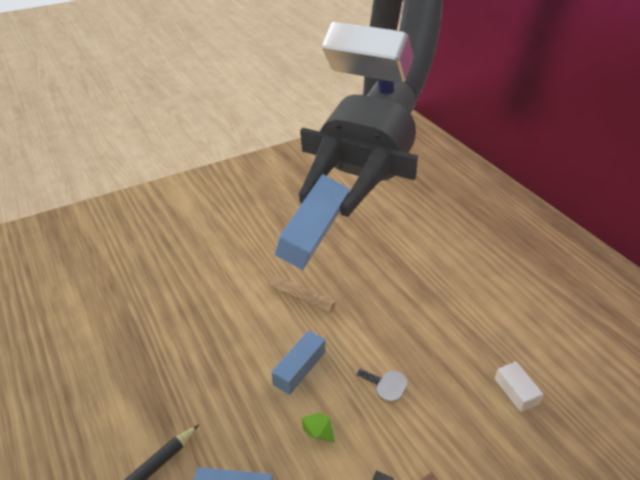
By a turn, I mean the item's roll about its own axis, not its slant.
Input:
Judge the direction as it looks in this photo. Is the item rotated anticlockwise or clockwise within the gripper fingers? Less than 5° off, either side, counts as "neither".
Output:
clockwise

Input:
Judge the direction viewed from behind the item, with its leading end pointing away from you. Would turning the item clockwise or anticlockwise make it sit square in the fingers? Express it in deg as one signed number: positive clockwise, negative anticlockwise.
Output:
+18

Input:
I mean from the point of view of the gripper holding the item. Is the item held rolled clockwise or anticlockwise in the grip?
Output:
anticlockwise
